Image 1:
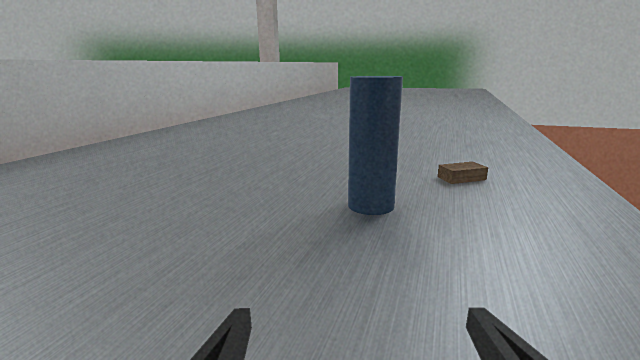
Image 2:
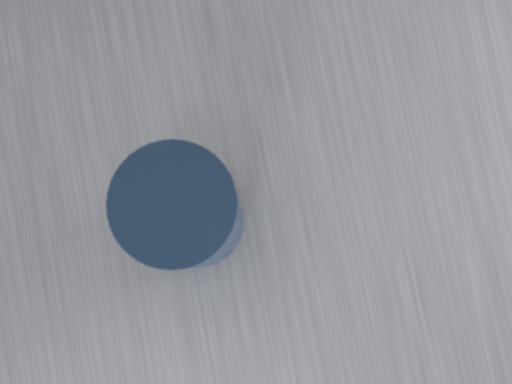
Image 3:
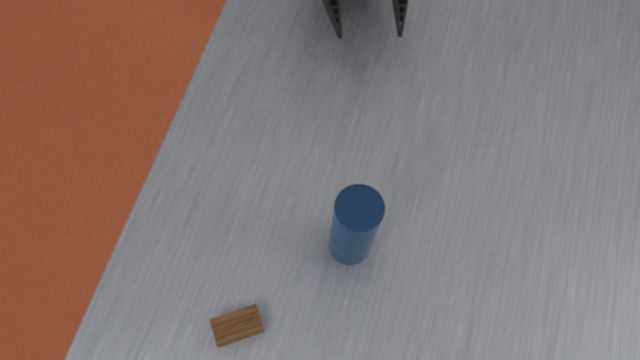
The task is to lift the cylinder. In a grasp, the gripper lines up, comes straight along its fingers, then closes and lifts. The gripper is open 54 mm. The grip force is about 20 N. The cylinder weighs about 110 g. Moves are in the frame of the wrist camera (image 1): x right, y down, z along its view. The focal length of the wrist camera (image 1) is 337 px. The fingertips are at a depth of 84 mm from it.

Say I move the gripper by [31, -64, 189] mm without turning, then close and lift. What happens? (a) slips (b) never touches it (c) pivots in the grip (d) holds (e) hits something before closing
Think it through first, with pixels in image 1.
Open fingertips: [336, 144] and [403, 143]
Their height above the table: 51 mm
Way in: clear.
The fingers overlap it by 28 mm from their tips.
Width at the pads: 38 mm
Once gripped, the pads press on it head-on.
Weight: about 110 g
Center of mass: [373, 145]
The pads can hold that.
Answer: d
